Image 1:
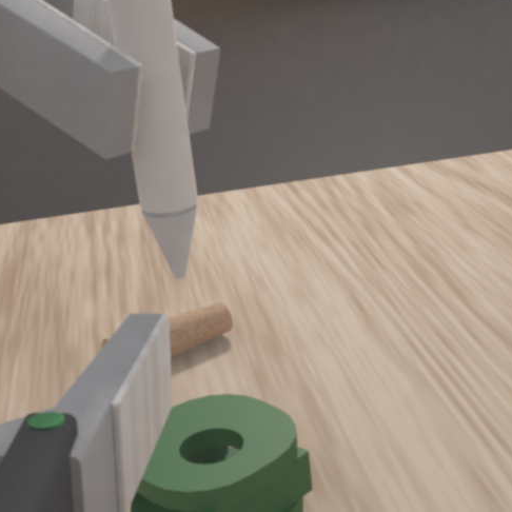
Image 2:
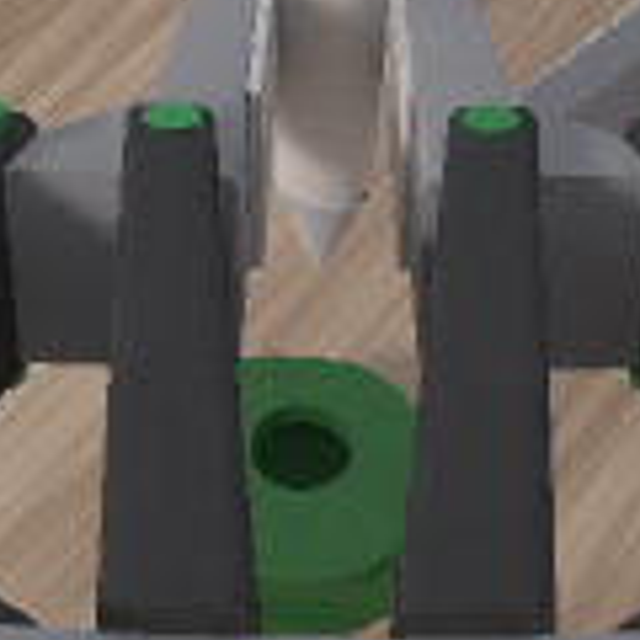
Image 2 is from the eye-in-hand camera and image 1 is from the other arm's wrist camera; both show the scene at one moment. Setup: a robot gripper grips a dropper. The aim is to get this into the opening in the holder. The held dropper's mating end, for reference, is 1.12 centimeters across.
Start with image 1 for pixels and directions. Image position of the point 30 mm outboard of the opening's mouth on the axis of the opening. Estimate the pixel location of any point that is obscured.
(194, 324)

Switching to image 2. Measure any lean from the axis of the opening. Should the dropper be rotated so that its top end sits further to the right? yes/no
no

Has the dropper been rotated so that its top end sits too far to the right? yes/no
yes

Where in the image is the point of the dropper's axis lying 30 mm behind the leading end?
(329, 85)

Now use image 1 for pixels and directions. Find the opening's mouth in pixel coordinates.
(211, 445)

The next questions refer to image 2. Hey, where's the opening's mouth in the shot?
(301, 446)

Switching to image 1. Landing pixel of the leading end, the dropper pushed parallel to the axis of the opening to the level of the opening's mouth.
(205, 451)

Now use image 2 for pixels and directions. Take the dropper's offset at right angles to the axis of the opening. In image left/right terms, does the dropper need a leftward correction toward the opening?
Yes

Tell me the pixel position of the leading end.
(319, 262)

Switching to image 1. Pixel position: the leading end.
(180, 276)

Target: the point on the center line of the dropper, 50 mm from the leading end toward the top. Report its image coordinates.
(144, 34)

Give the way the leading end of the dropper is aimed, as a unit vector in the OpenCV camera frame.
[0.07, 0.92, 0.38]

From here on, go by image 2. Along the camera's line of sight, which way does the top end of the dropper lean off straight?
Away from the camera

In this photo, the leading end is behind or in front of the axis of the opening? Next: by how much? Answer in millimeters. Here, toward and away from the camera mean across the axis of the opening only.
behind, 0.5 mm

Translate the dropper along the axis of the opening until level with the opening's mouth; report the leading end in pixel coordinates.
(319, 443)

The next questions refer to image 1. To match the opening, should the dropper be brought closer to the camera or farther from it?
Farther

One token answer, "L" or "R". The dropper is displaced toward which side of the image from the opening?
L

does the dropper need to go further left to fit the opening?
no
